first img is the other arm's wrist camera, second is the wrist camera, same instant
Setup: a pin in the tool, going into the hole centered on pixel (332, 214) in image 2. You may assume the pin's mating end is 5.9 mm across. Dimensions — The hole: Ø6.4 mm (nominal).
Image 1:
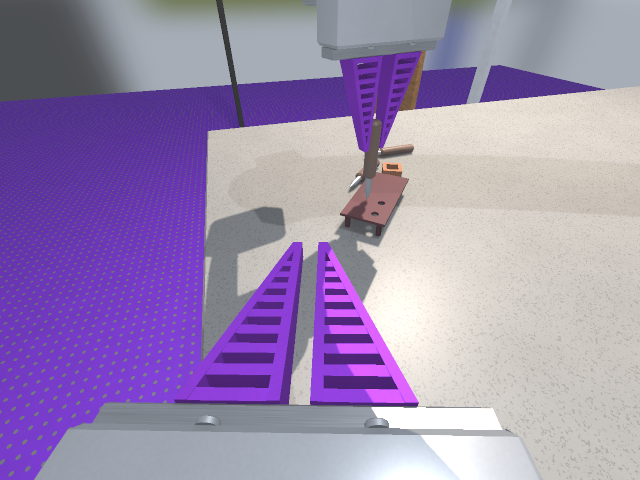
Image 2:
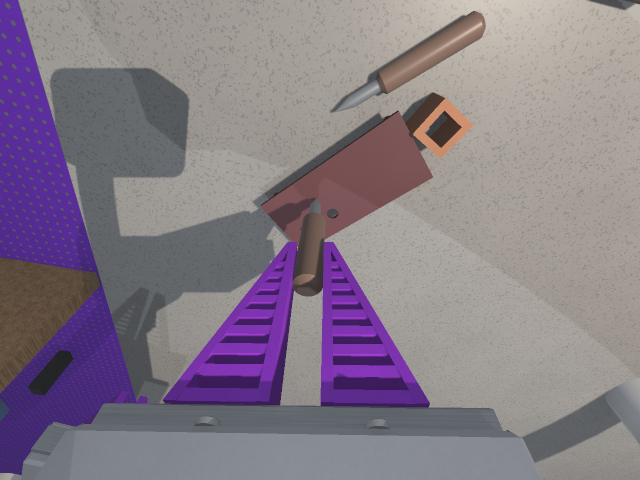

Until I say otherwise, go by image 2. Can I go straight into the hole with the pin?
Not yet. Move the pin 9.3 mm right and 10.1 mm away from the camera. Then guide it straight in.
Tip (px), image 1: x=366, y=199
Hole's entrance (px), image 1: x=381, y=202
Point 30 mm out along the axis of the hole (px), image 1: x=385, y=173
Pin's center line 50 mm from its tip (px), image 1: x=372, y=147
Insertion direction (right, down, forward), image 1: [0.01, 0.76, 0.65]
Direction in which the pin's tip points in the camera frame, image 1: [0.02, 0.76, 0.65]
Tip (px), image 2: x=316, y=199
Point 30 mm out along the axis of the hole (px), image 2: x=333, y=243
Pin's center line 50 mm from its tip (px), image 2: x=310, y=252
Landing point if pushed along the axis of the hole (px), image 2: x=316, y=198
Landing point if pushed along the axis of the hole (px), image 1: x=366, y=200
